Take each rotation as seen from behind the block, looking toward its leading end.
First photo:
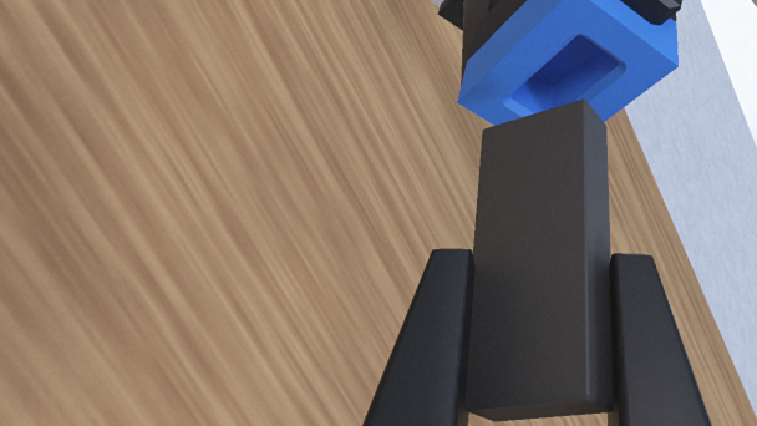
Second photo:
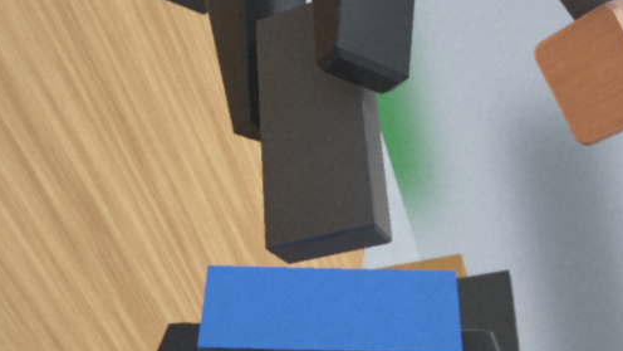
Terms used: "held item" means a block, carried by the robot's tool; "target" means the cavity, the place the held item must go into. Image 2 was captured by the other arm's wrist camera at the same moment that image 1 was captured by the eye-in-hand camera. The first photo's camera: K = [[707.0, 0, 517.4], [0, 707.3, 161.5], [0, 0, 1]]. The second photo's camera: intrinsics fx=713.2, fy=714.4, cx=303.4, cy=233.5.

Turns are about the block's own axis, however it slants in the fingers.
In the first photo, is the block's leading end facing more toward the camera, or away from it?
away
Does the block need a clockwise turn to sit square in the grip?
yes
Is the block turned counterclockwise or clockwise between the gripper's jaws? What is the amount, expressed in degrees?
29 deg counterclockwise
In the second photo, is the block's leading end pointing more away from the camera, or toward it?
toward
